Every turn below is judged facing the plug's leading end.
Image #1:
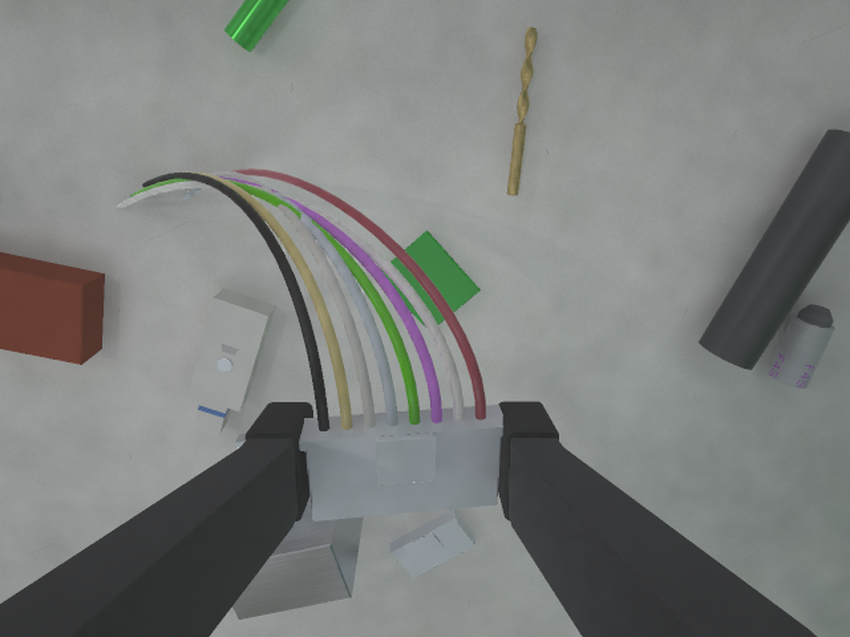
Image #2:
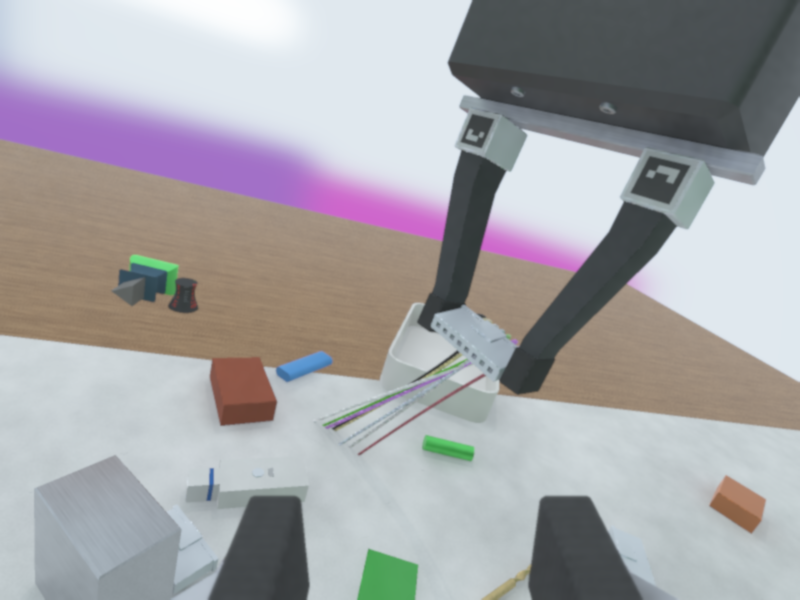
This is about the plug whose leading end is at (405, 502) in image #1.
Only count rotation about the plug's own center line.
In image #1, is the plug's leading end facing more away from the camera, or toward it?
away
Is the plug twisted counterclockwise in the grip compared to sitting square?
no
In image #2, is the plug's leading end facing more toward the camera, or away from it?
toward
